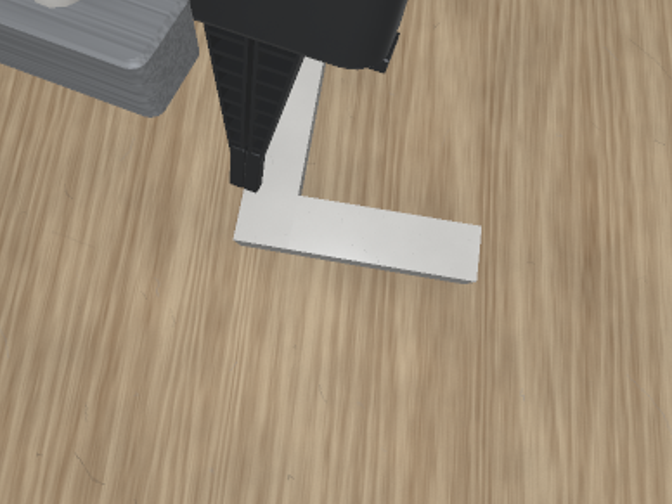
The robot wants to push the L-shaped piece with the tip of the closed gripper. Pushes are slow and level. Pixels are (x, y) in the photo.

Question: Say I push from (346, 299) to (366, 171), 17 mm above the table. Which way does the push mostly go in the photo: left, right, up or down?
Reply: up

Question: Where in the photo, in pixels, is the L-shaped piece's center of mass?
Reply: (327, 188)

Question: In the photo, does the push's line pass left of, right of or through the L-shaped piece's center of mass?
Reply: Right of it

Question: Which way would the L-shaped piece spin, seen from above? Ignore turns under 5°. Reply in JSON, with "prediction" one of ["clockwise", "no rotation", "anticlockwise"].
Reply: {"prediction": "anticlockwise"}
